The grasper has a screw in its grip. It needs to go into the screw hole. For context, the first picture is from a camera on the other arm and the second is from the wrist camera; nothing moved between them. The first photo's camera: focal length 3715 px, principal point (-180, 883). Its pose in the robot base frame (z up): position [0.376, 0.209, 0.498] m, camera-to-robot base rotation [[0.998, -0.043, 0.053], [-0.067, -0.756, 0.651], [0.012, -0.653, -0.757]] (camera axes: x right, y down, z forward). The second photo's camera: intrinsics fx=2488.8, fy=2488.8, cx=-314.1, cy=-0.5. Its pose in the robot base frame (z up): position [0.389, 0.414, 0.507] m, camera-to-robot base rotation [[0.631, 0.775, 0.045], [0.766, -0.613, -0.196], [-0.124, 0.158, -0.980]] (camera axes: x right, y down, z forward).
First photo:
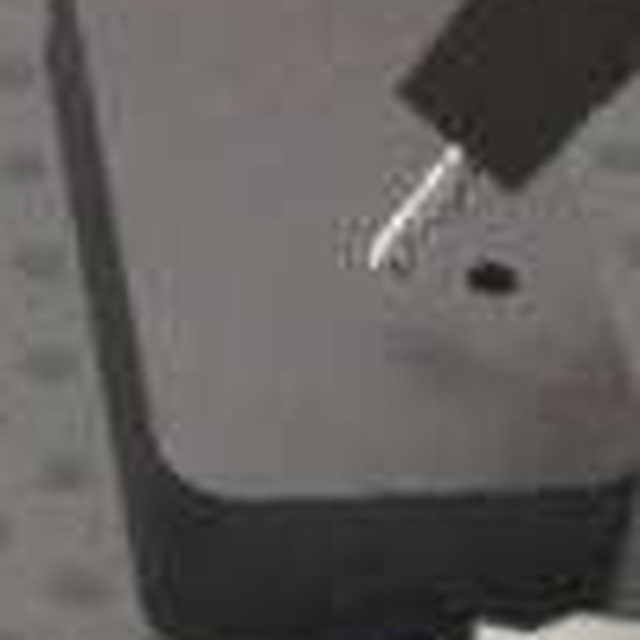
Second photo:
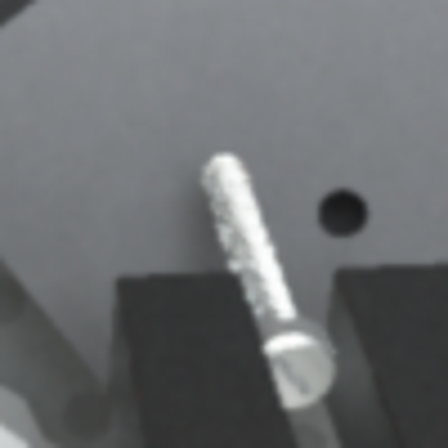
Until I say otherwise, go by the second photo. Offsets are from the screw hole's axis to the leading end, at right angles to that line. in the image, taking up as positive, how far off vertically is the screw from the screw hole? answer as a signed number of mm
+4.0 mm
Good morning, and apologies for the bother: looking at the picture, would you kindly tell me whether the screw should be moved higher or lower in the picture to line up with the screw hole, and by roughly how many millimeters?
Lower, by 4.0 mm
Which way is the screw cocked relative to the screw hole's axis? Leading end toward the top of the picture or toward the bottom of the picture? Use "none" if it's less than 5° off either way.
Up
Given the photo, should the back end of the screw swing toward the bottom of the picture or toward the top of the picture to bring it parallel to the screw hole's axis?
Up
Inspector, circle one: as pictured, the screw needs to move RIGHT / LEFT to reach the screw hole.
Right
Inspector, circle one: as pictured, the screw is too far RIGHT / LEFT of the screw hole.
Left
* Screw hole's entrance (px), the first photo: (491, 279)
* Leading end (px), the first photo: (387, 264)
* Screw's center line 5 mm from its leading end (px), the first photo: (426, 216)
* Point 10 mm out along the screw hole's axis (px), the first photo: (513, 164)
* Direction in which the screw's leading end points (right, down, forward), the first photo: [-0.39, 0.51, 0.77]
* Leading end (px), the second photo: (222, 172)
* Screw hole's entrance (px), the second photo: (342, 213)
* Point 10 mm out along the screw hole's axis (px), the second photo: (362, 249)
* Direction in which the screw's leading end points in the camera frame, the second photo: [-0.01, -0.52, 0.85]
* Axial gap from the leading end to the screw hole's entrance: 5.4 mm
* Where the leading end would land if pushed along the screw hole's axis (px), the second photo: (216, 155)
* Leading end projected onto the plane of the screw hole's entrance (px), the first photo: (377, 325)
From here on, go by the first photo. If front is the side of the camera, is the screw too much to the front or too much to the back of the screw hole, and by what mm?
Too much to the front, 6.7 mm.
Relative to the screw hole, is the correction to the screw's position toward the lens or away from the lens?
Away from the lens
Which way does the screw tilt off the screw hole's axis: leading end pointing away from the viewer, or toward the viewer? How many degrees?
Away, 1.8°
